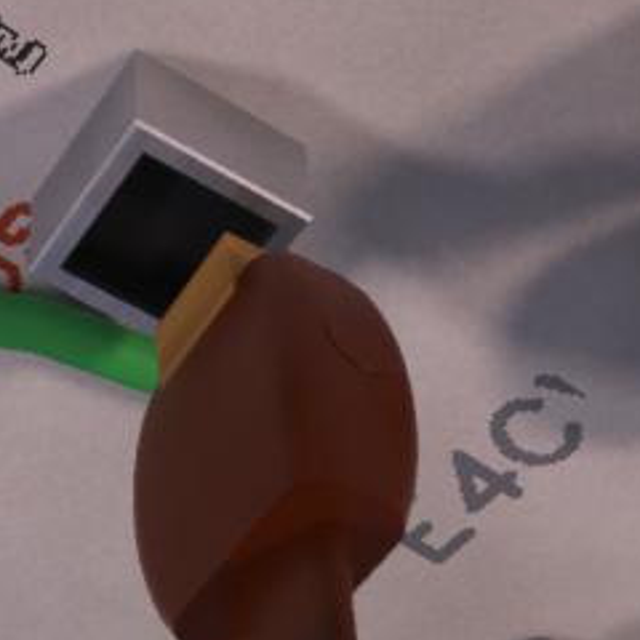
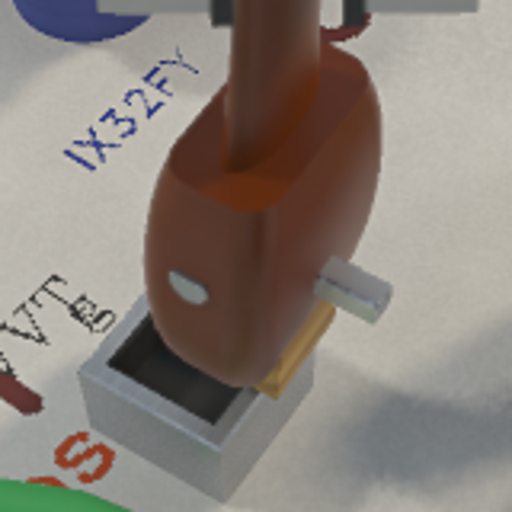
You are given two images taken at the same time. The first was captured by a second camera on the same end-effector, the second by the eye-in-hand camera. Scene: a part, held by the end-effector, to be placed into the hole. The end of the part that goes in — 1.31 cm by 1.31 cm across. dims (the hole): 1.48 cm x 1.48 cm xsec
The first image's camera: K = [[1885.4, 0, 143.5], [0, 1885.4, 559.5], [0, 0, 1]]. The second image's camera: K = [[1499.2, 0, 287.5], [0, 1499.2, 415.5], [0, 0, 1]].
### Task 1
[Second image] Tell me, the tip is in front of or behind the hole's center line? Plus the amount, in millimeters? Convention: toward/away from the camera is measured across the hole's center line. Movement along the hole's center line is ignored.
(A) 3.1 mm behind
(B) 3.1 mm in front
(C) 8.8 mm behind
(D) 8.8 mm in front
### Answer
B
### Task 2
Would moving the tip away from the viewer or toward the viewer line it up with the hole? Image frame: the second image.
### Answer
Away
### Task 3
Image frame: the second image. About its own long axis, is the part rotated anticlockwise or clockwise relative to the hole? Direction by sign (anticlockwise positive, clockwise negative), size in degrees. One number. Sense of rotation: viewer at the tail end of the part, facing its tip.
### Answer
2
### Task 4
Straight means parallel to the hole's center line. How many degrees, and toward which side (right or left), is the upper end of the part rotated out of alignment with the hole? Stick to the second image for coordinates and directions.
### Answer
3° to the right
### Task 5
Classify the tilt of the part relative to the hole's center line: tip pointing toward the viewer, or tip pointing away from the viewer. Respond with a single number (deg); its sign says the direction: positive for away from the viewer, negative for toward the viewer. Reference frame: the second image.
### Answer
1
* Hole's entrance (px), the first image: [168, 247]
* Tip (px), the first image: [245, 303]
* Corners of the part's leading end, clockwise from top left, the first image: [226, 231], [333, 282], [263, 370], [158, 324]
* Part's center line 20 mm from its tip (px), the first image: [265, 436]
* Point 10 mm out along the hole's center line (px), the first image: [169, 307]
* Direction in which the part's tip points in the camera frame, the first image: [-0.05, -0.70, 0.71]
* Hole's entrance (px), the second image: [196, 347]
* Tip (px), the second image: [257, 336]
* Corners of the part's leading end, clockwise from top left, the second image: [240, 275], [330, 323], [275, 399], [184, 349]
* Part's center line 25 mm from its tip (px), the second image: [265, 204]
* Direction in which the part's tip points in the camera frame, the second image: [-0.05, 0.49, 0.87]
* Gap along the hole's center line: 6.1 mm
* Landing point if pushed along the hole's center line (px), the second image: [258, 364]
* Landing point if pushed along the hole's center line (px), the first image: [243, 267]
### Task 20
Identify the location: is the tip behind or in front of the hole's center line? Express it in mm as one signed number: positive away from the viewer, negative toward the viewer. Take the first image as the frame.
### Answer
2.8
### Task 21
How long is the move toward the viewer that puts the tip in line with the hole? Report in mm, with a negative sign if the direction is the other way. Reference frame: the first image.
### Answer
2.8
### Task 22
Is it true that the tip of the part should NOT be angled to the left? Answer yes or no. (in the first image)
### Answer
yes
